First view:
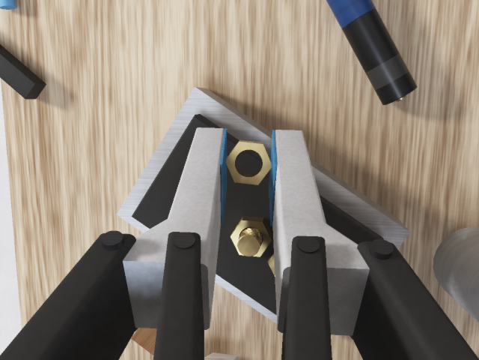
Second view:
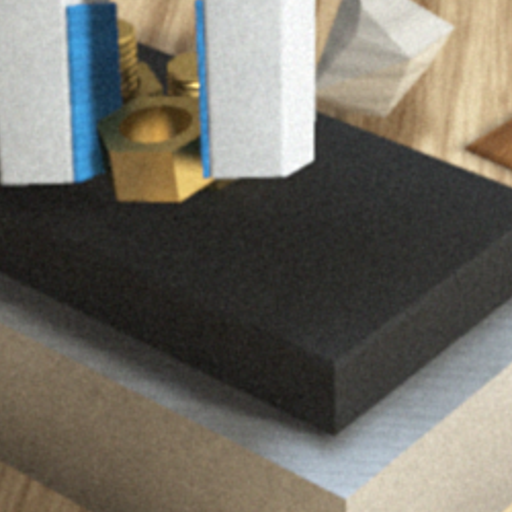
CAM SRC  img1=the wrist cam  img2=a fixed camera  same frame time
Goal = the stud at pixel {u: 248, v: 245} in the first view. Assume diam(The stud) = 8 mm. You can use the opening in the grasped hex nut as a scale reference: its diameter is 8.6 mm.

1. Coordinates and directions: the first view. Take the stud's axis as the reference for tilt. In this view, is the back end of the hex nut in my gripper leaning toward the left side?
No
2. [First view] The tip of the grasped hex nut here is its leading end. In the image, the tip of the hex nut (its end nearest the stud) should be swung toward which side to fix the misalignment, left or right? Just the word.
right
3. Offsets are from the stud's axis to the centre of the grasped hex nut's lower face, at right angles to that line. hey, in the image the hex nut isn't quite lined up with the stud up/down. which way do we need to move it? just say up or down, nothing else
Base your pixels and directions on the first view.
down
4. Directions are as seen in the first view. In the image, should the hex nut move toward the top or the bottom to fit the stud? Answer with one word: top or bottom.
bottom
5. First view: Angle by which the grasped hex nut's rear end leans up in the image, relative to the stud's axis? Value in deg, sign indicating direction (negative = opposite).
0
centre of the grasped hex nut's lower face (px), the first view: (248, 160)
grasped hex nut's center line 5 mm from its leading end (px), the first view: (248, 162)
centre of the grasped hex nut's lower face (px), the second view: (163, 174)
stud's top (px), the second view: (197, 65)
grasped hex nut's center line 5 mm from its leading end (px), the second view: (157, 137)
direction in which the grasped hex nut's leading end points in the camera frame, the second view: [0.11, 0.88, 0.45]
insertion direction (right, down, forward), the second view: [0.01, 0.89, 0.46]
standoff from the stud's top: 0.9 mm
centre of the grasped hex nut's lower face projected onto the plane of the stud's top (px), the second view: (163, 180)
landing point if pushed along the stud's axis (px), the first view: (249, 160)
